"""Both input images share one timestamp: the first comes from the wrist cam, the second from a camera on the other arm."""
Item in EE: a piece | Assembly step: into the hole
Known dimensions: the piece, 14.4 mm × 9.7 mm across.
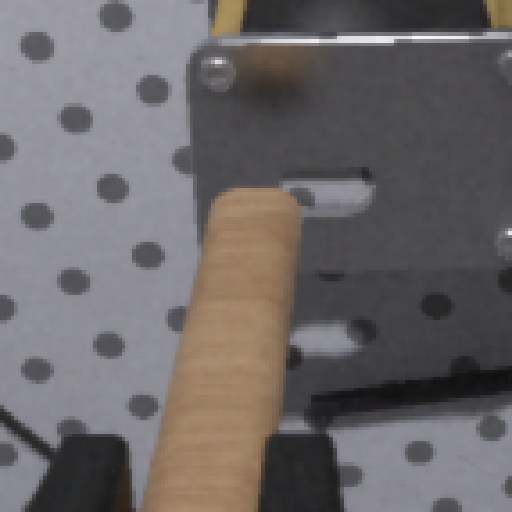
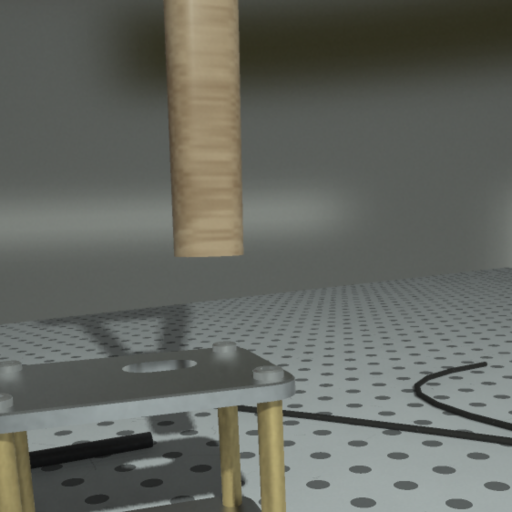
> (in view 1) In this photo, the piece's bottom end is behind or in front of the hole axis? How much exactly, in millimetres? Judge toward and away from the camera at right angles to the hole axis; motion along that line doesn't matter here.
in front, 7 mm

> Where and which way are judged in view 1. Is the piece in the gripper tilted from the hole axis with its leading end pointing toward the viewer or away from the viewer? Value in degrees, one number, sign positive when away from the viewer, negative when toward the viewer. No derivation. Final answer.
+1.6

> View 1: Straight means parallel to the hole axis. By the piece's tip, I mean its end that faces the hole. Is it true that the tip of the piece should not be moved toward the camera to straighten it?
No

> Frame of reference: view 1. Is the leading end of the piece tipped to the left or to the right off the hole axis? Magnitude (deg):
right, 1.1 degrees

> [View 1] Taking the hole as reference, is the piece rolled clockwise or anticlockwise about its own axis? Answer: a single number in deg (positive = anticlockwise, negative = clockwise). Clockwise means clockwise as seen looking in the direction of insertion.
0.0

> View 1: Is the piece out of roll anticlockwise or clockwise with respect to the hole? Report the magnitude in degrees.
0.0 degrees

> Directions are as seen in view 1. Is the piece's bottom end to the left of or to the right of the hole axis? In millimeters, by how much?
left, 11 mm

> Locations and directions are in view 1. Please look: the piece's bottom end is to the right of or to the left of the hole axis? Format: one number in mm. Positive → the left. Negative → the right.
+11
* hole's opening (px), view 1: [327, 187]
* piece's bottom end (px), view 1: [256, 216]
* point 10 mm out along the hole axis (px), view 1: [326, 216]
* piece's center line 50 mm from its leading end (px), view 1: [223, 408]
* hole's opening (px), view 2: [159, 365]
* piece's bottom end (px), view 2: [209, 255]
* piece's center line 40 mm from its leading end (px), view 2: [202, 46]
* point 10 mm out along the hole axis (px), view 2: [156, 320]
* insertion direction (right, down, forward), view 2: [0.04, 0.98, 0.17]
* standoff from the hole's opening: 24 mm
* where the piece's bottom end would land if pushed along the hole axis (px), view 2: [215, 367]
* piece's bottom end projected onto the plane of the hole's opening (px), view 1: [264, 147]

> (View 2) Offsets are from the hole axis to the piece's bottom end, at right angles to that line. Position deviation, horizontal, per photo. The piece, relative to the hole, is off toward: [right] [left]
Right

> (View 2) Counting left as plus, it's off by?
-12 mm
